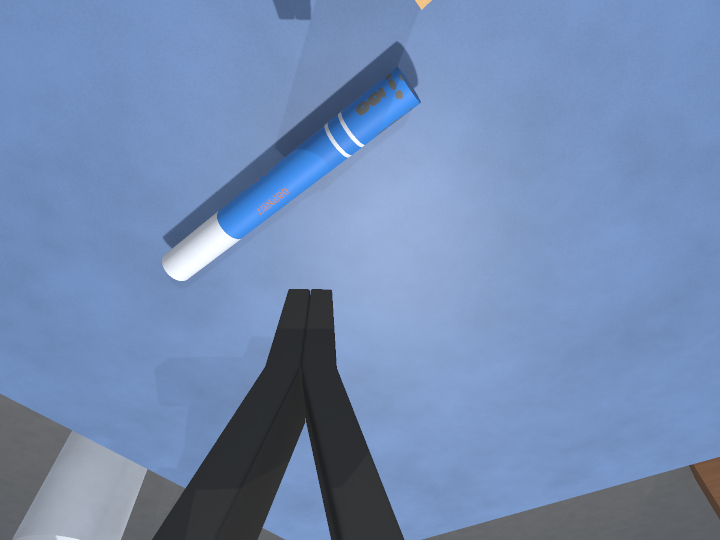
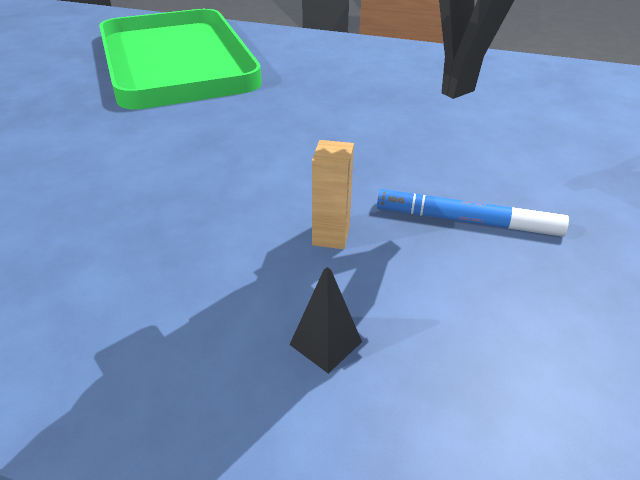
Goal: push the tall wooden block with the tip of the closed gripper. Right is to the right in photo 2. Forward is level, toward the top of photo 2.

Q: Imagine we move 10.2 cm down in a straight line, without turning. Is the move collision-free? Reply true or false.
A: false
